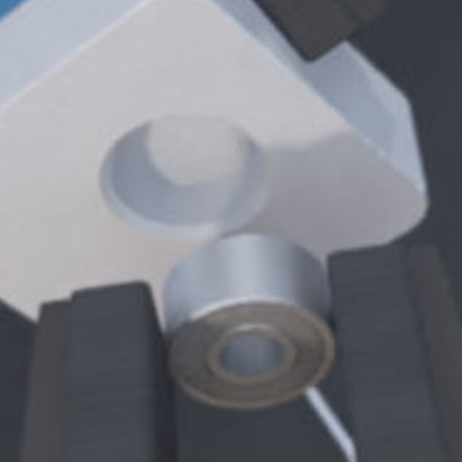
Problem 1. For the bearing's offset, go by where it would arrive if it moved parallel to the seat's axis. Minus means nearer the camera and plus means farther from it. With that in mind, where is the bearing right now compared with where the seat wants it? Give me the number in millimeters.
-4 mm
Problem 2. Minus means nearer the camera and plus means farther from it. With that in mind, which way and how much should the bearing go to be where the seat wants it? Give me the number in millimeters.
+4 mm
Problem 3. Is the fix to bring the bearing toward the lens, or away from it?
Away from the lens, 4 mm.
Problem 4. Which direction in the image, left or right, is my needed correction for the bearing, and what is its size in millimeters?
Left, 5 mm
